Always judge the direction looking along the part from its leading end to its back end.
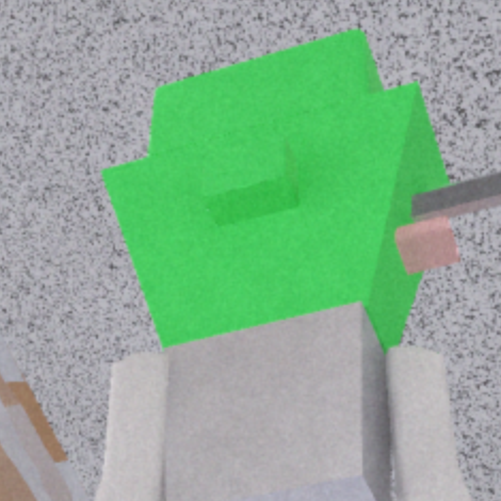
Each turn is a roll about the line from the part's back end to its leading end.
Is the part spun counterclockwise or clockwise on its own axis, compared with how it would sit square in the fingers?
Clockwise
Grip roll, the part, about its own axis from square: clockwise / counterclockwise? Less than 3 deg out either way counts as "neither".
Clockwise
